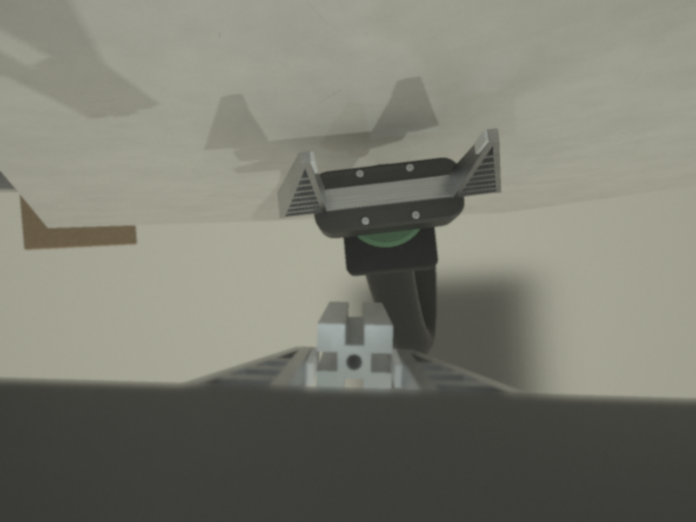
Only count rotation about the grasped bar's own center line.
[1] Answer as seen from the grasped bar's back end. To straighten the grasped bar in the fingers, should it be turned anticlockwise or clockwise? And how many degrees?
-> 0.0 degrees
